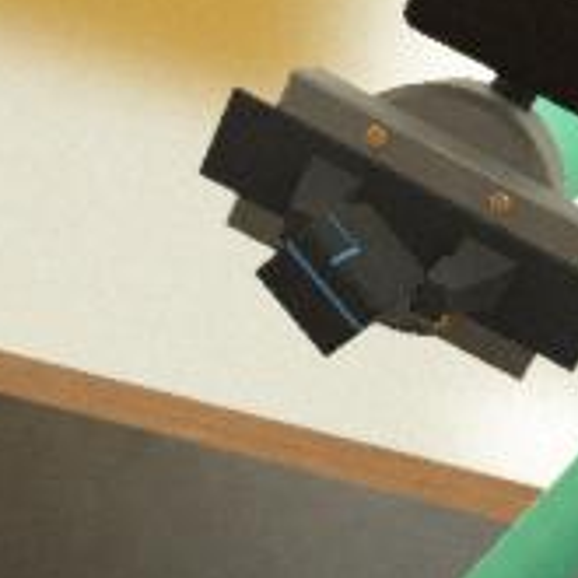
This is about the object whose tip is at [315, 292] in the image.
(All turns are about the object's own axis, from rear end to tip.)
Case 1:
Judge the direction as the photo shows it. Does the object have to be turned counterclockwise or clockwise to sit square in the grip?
counterclockwise

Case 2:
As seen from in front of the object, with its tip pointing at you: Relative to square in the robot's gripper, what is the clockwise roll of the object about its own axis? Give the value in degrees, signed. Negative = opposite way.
22

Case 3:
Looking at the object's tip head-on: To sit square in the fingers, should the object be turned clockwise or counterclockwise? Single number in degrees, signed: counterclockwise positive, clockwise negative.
22
